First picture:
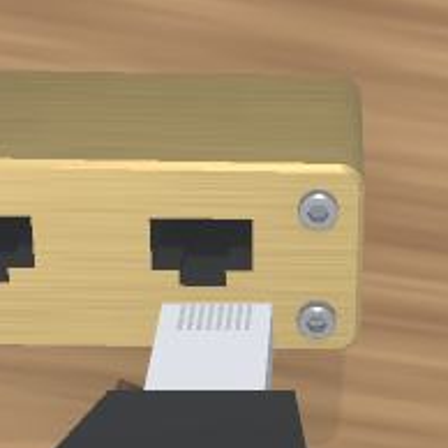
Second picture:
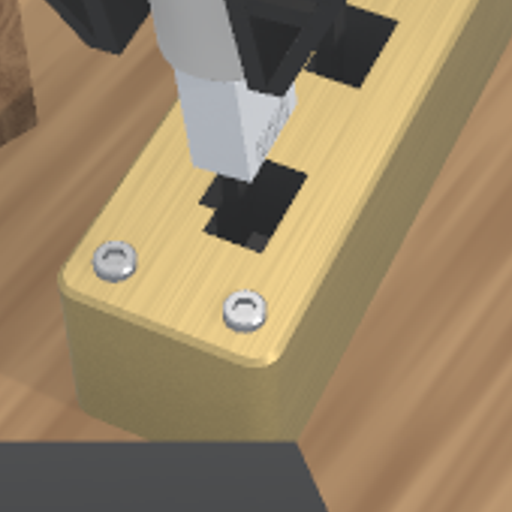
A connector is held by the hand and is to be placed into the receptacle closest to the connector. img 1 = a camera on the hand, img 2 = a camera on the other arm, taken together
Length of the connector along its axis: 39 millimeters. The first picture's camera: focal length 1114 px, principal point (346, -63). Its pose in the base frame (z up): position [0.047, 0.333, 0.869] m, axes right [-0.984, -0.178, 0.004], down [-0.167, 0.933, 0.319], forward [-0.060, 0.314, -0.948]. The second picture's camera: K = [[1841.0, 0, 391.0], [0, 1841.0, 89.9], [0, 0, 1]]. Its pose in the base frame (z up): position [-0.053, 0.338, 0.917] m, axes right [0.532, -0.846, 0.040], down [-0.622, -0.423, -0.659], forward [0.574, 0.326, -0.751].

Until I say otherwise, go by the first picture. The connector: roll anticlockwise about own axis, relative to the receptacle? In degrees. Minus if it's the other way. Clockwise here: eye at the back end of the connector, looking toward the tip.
1
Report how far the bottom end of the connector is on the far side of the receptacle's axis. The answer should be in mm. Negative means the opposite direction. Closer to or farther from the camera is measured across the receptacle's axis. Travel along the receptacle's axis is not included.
-2
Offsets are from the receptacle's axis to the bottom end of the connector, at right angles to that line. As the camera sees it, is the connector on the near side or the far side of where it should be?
the near side
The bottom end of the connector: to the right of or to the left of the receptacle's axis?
Right
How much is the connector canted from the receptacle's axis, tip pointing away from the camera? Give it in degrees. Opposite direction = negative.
-6
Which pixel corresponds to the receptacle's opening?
(201, 244)
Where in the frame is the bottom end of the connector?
(218, 326)
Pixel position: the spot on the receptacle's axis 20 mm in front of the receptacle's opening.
(178, 356)
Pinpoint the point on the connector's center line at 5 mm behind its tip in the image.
(213, 361)
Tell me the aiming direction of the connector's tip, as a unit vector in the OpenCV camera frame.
[0.00, -0.41, 0.91]
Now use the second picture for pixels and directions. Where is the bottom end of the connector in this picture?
(245, 136)
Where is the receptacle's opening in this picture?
(256, 202)
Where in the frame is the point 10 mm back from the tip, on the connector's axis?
(235, 69)
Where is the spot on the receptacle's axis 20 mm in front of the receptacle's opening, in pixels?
(253, 84)
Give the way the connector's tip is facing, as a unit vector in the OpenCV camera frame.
[0.05, 0.69, 0.72]
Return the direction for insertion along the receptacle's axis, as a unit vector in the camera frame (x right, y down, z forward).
[-0.04, 0.66, 0.75]
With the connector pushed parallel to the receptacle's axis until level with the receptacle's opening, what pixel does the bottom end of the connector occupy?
(248, 230)
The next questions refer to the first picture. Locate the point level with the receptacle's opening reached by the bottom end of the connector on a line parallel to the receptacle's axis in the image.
(232, 238)
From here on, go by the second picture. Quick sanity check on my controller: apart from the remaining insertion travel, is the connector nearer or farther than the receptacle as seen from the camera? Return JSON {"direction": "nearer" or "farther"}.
{"direction": "nearer"}
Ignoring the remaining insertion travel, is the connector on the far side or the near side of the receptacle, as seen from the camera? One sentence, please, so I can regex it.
It is on the near side.
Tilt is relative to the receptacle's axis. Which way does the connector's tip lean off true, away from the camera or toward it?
Toward
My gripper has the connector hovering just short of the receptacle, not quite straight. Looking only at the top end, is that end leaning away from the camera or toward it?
Away from the camera.
